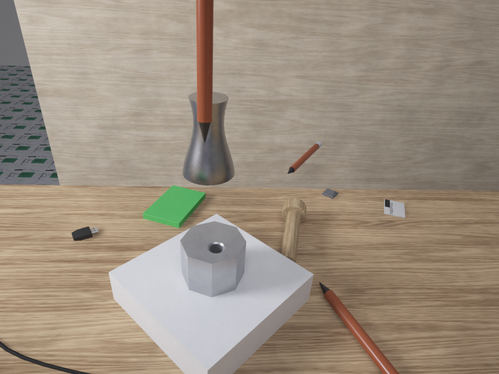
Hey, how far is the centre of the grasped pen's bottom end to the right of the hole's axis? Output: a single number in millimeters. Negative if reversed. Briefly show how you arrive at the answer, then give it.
Leading end at (204, 141), hole at (216, 247)
Gap along the axis ≈ 83.0 mm
Pushed straight in, it lands at (205, 241)
Its miss has a component of 10.7 px to the left
Scale that way ≈ 1.33 px/mm
Offset = 10.7 / 1.33 = 8.0 mm
Final answer: -8.0
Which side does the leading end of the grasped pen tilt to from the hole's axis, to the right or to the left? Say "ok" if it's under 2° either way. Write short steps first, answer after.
Leading end at (204, 141)
50 mm back along its center line: (204, 60)
If it were straight, that would be at (204, 61)
The difference has a component of 0.6 px to the right
At about 1.75 px/mm, that's 0.6 / 1.75 = 0.3 mm
Its tail end leans asin(0.3 / 50) = 0° that way
Final answer: ok
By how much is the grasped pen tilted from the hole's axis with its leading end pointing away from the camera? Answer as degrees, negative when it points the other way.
-4
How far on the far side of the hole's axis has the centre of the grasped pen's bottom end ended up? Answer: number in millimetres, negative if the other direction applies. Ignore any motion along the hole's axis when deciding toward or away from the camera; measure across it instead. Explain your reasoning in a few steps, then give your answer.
Leading end at (204, 141), hole at (216, 247)
Gap along the axis ≈ 83.0 mm
Pushed straight in, it lands at (205, 241)
Its miss has a component of 5.7 px further from the camera
Scale that way ≈ 0.87 px/mm
Offset = 5.7 / 0.87 = 6.6 mm
Final answer: 6.6
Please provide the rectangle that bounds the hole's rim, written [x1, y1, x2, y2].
[208, 242, 223, 252]
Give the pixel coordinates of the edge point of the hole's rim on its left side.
(208, 247)
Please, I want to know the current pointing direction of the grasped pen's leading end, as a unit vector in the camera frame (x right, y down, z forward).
[-0.06, 0.88, 0.46]
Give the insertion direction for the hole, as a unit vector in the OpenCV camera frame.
[-0.06, 0.85, 0.52]
